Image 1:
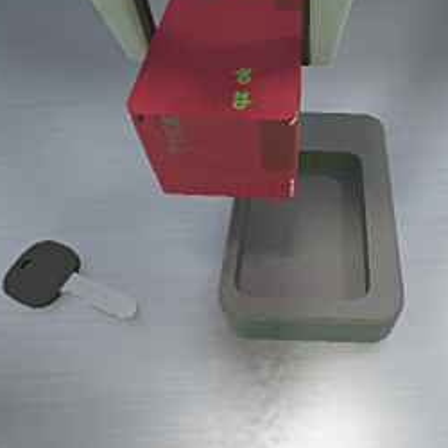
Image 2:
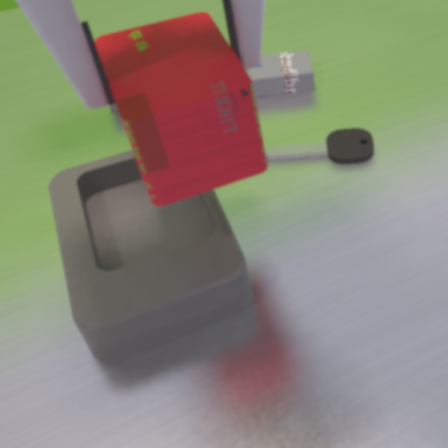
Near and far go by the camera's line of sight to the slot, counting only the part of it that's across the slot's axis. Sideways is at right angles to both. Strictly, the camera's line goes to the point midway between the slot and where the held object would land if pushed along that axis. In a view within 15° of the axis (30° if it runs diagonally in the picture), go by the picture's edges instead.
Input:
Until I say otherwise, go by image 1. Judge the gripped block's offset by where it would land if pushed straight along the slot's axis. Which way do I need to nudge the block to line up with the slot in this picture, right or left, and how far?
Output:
Right, 20.8 mm
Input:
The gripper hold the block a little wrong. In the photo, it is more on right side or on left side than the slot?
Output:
Left side
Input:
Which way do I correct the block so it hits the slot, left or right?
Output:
right
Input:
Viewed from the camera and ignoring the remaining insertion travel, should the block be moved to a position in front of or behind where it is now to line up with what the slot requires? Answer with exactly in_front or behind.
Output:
in_front
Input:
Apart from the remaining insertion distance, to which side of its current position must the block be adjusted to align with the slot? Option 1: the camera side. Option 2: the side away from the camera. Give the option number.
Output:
1
